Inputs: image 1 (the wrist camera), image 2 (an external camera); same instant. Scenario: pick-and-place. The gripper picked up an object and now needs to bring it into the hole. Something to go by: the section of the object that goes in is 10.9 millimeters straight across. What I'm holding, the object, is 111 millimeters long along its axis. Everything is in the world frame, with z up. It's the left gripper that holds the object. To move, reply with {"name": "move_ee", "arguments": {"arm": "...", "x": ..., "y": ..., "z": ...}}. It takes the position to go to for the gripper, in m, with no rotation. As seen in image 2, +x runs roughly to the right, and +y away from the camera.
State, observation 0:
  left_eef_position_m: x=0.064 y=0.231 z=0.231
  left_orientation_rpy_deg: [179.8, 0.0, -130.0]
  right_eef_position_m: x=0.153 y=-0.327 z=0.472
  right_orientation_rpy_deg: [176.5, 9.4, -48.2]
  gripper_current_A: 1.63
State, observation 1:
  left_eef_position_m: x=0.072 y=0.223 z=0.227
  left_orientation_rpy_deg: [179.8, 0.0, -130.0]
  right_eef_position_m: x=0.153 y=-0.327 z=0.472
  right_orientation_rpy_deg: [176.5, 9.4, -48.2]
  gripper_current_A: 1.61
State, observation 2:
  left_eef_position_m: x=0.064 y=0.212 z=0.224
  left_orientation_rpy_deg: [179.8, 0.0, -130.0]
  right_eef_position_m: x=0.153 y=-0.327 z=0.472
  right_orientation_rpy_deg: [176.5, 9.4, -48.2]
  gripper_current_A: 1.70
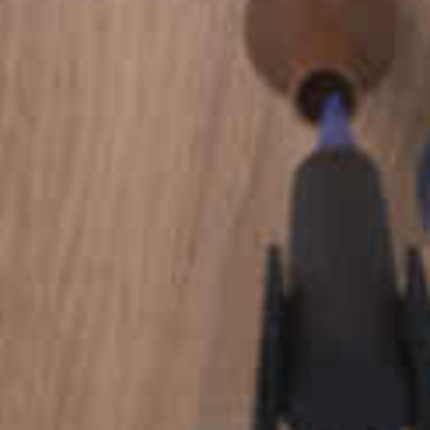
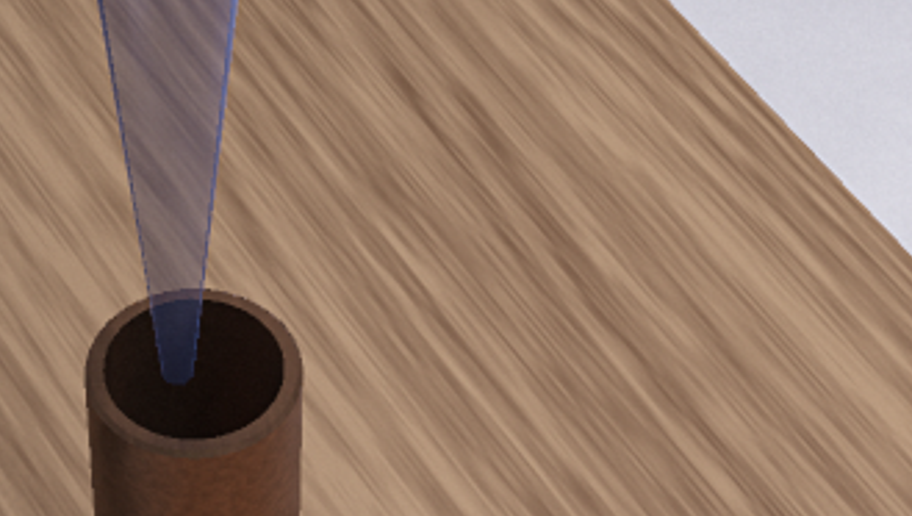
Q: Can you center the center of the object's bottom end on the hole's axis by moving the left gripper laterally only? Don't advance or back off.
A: {"name": "move_ee", "arguments": {"arm": "left", "x": 0.065, "y": 0.213, "z": 0.224}}
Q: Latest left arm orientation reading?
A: [179.8, 0.0, -130.0]
